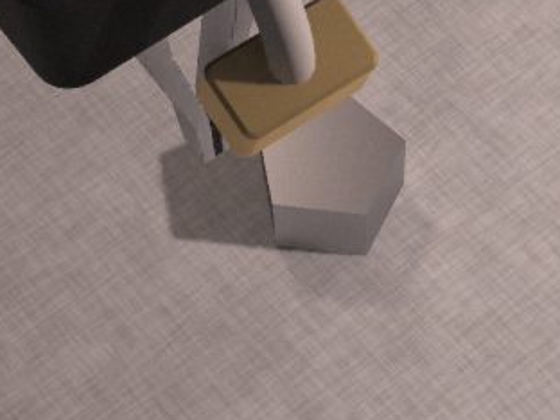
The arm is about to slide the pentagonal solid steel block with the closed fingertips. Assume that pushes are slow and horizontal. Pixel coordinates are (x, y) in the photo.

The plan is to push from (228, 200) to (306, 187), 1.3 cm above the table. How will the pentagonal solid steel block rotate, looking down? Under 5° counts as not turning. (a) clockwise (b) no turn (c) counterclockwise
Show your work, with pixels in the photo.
In the photo, it goes mostly right.
The center of mass is at (328, 175). Projected to the push's height, it's at (329, 184).
The push's line passes through the center of mass.
Pushing right, through the center of mass, slides it with almost no turn.
Answer: b
